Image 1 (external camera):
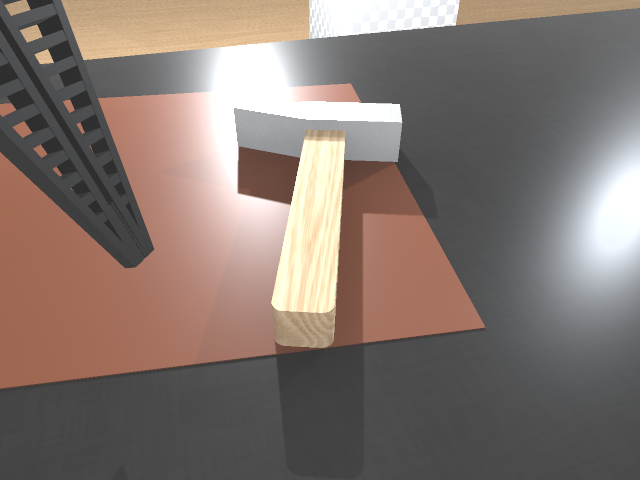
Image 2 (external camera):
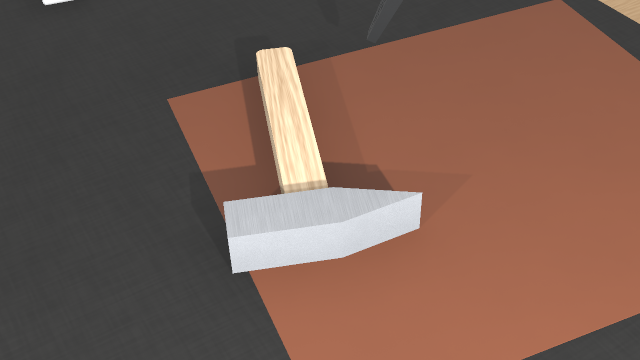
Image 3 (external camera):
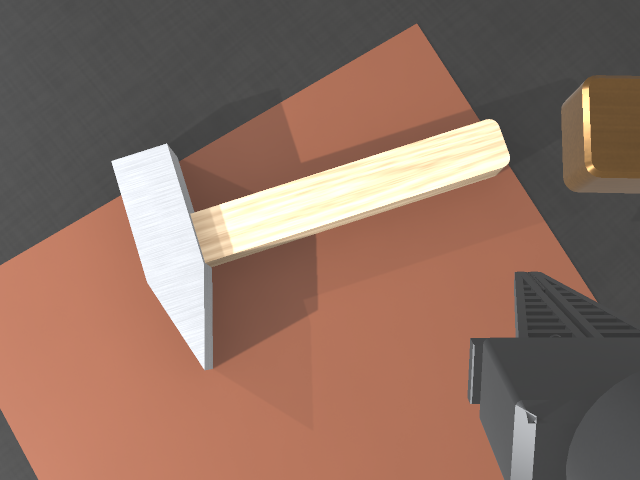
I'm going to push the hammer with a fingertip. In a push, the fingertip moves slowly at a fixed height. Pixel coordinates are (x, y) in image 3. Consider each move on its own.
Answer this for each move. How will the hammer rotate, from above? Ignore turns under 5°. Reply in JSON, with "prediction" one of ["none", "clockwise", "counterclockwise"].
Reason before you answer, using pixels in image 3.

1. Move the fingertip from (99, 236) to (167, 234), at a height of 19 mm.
Center of mass: (186, 237)
Looking along the push, its line passes 1 mm left of the center of mass.
That leaves almost no lever to turn it.
Answer: {"prediction": "none"}

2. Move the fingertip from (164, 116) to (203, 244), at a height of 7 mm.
Center of mass: (186, 237)
Looking along the push, its line passes 6 mm left of the center of mass.
Pushing on the left turns it clockwise.
Answer: {"prediction": "clockwise"}

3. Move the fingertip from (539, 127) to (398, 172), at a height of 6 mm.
Center of mass: (186, 237)
The line of the push goes through the center of mass.
That leaves almost no lever to turn it.
Answer: {"prediction": "none"}

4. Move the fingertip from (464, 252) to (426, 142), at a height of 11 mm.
Center of mass: (186, 237)
Looking along the push, its line passes 124 mm right of the center of mass.
Pushing on the right turns it counterclockwise.
Answer: {"prediction": "counterclockwise"}

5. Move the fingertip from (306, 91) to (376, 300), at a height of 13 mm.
Center of mass: (186, 237)
Looking along the push, its line passes 76 mm left of the center of mass.
Pushing on the left turns it clockwise.
Answer: {"prediction": "clockwise"}

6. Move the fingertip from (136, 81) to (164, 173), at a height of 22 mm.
Center of mass: (186, 237)
The line of the push goes through the center of mass.
That leaves almost no lever to turn it.
Answer: {"prediction": "none"}
